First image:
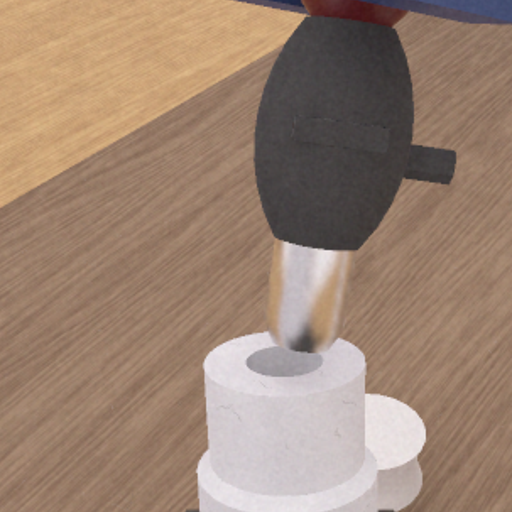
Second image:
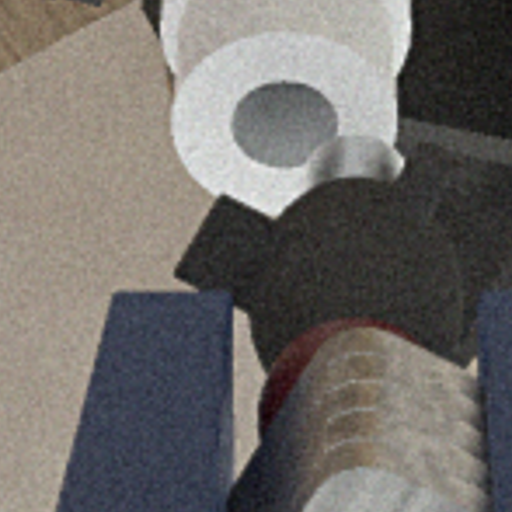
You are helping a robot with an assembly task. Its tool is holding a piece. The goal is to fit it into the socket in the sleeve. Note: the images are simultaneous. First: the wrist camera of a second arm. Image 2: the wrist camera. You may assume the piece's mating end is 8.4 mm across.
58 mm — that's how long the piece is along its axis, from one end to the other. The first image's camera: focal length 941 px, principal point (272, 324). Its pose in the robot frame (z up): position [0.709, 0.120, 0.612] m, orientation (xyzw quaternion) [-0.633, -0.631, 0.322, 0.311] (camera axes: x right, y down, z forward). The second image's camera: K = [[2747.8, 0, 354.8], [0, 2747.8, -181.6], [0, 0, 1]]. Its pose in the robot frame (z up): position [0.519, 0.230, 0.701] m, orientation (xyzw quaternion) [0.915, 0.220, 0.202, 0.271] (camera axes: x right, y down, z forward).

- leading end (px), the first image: (300, 343)
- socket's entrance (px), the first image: (284, 360)
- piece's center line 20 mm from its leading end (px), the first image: (330, 149)
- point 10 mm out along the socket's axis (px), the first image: (282, 275)
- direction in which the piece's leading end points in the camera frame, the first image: [-0.14, 0.96, 0.25]
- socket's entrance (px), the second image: (284, 125)
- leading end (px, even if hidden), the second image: (355, 170)
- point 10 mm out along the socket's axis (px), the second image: (283, 203)
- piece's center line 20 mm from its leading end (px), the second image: (355, 291)
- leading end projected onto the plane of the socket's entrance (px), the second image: (354, 137)
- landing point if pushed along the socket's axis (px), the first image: (301, 381)
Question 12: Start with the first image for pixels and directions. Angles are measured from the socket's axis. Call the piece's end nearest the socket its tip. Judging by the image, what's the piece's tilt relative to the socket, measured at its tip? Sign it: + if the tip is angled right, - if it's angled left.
-10°
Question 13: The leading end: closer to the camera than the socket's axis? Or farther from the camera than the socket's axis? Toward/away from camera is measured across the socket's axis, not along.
closer
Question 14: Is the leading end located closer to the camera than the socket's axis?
yes
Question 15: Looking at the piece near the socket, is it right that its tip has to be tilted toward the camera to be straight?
No
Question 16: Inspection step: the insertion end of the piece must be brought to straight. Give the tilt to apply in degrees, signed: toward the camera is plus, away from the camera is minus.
-7°
